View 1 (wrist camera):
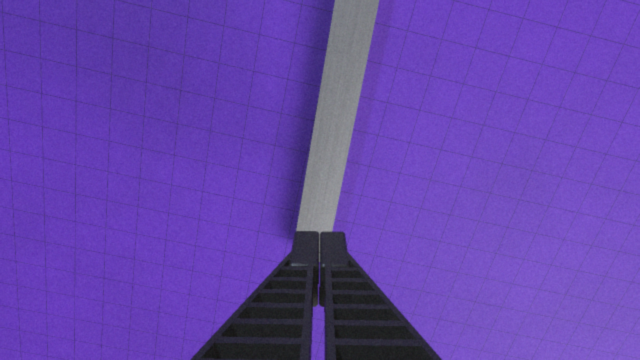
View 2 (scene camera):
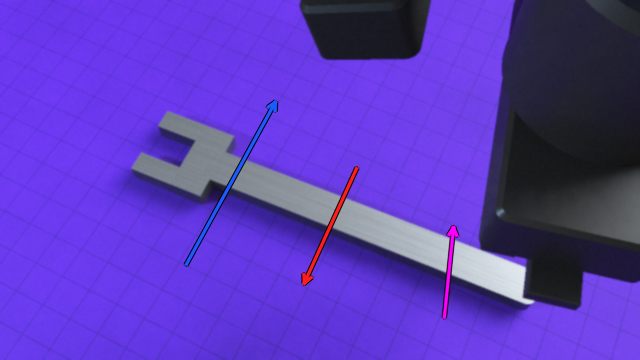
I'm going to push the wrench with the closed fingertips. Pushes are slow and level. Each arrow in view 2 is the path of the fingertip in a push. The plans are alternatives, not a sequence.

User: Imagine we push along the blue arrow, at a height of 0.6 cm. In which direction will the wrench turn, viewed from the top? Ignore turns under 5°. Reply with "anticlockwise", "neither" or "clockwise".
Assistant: clockwise

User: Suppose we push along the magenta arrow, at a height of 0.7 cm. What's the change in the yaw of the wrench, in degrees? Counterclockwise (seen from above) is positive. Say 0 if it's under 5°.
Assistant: 16

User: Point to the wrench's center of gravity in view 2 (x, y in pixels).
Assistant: (315, 207)
